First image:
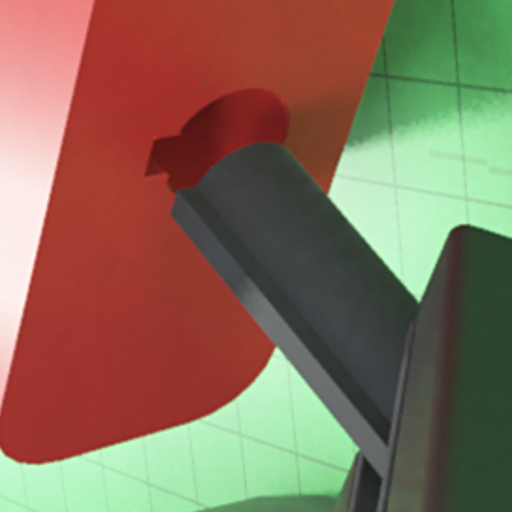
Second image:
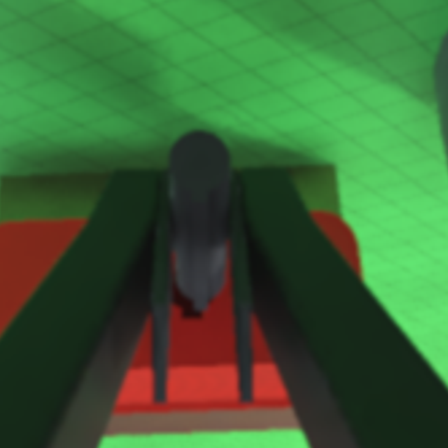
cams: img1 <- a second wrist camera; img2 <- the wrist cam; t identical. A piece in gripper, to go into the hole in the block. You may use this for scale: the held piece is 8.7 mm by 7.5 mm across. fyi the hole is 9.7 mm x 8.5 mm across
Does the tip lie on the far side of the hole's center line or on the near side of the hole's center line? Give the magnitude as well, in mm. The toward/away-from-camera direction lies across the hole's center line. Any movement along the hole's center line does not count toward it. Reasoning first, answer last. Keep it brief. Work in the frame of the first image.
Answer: The first image: tip at (242, 189), hole at (228, 145)
The second image: tip at (201, 274), hole at (190, 279)
Let g be the gap along the axis, d the offset away from the first image's camera, and s the offset to the right in the first image
s ≈ -1.1 mm
In the first image it looks 2.6 mm out along the axis: 0.8 g + 0.6 d = 2.6
In the second image it looks 1.6 mm across the axis (right is positive): 0.75 d - 0.66 s = 1.6
Solving: g = 2.4 mm, d = 1.2 mm
=> 1.2 mm to the far side
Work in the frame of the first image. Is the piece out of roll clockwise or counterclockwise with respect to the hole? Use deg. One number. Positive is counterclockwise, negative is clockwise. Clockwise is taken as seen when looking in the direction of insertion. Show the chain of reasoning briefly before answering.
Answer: Across its tip, its midline runs from (182, 200) to (299, 178)
Matched to the hole, that would run from (181, 202) to (300, 177)
So it's rolled about 2° clockwise
=> -2
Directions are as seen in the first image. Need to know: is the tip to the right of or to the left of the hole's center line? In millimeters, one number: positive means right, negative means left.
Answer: -1.1
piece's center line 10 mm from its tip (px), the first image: (331, 296)
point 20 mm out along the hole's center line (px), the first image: (412, 363)
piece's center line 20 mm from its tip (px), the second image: (200, 229)
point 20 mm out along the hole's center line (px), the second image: (189, 235)
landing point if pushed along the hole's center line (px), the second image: (201, 279)
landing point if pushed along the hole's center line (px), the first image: (222, 165)
